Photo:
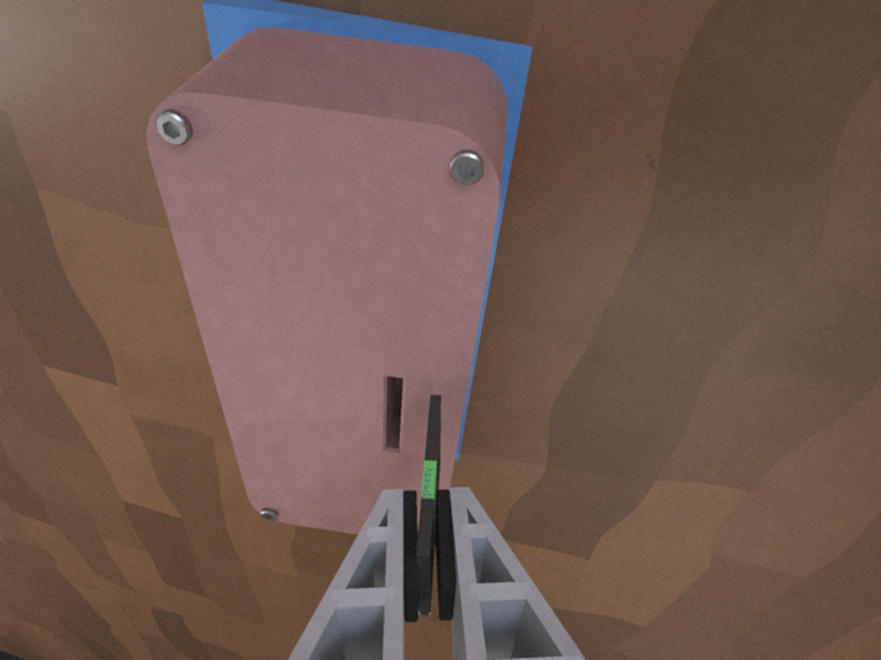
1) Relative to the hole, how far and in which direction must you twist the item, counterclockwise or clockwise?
Twist it 4.2° clockwise.
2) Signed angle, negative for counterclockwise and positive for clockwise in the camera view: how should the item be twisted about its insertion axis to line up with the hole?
4.2°
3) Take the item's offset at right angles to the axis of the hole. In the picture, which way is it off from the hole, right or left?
right
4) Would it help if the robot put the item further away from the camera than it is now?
Yes
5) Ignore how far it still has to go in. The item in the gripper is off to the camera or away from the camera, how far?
To the camera, 5.3 mm.
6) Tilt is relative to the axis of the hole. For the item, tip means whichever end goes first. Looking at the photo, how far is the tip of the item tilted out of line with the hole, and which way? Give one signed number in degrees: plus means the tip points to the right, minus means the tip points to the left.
-3.7°
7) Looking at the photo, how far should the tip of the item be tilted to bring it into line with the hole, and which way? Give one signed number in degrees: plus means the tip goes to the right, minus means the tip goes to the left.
3.7°
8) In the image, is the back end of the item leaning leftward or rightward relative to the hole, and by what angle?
Rightward, 3.7°
